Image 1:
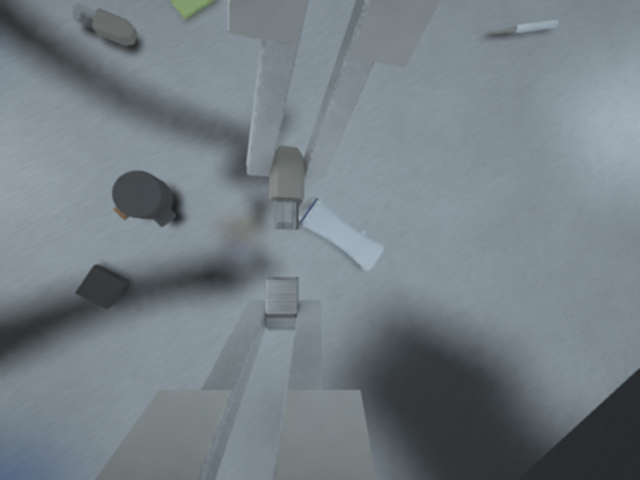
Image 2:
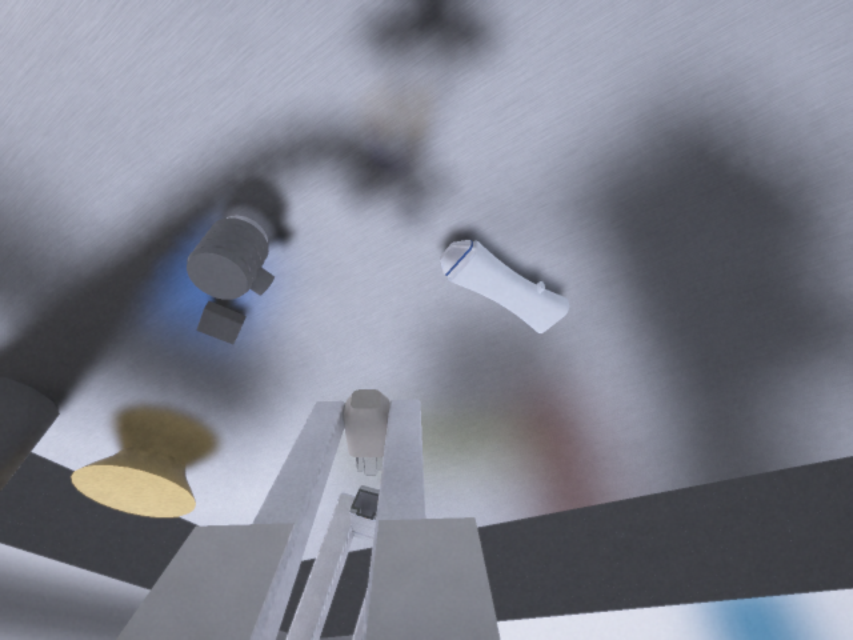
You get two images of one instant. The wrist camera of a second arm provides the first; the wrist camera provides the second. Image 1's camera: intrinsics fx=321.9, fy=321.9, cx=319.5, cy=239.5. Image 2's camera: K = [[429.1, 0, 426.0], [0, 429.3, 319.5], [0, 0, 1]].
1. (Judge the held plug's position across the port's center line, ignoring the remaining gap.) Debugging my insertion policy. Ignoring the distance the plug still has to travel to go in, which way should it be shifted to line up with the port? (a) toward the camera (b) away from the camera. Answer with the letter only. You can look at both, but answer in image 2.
a
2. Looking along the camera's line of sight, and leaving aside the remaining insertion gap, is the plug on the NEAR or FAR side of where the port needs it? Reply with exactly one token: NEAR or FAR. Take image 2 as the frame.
FAR
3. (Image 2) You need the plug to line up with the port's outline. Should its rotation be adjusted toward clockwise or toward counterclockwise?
It should be adjusted toward clockwise.
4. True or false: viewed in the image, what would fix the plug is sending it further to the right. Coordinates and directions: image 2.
False
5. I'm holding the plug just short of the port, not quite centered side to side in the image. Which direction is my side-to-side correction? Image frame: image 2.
Leftward.
